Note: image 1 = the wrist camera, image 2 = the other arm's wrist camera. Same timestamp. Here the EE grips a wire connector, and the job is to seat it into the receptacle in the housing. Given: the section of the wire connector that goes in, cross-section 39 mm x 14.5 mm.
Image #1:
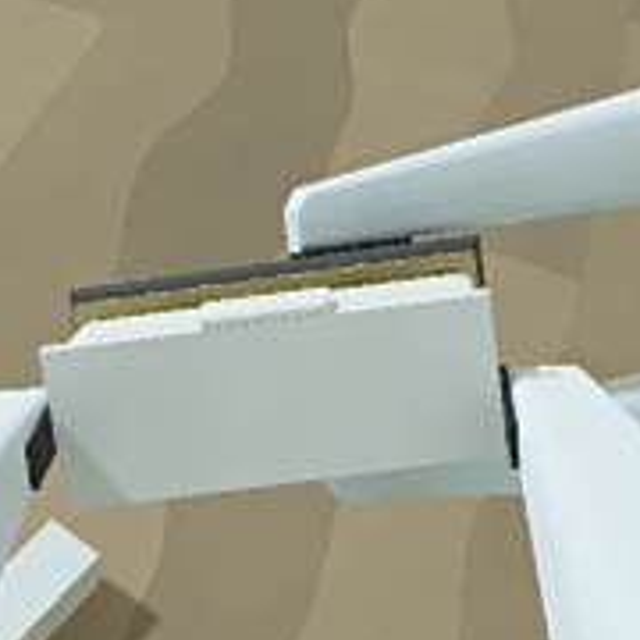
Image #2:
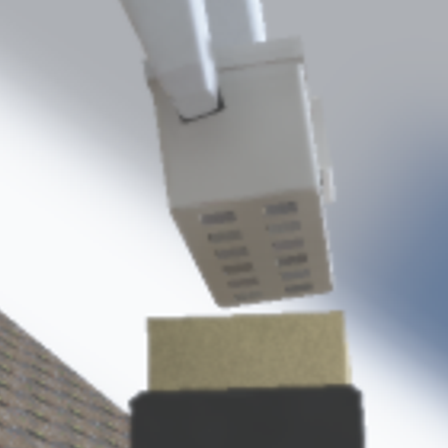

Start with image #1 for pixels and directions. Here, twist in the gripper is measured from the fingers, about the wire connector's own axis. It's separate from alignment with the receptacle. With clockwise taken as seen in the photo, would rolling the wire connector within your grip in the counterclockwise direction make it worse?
Yes

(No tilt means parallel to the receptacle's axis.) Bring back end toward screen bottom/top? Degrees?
Toward screen top, 7°

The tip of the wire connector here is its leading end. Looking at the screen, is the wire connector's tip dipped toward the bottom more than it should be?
No

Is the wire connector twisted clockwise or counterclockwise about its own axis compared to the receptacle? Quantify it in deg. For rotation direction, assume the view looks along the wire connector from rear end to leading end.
0°

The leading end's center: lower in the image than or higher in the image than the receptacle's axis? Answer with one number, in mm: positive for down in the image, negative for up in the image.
0

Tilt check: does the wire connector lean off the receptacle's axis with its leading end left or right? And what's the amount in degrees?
Right, 2°

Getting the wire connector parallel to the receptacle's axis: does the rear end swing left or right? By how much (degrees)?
Right, 2°
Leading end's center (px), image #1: (285, 369)
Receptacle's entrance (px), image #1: (286, 363)
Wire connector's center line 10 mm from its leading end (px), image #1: (278, 392)
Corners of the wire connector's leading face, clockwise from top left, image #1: (79, 323), (472, 272), (489, 414), (105, 463)
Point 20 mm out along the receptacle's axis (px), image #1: (280, 381)
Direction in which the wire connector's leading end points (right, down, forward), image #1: [0.00, -0.23, 0.97]
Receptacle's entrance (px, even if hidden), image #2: (264, 349)
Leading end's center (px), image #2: (262, 256)
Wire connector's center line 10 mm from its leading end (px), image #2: (249, 167)
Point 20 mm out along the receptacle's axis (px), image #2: (258, 166)
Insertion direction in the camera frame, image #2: [0.03, 1.00, -0.06]
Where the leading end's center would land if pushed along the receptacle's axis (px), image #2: (265, 349)
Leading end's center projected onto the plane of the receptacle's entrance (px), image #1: (288, 361)
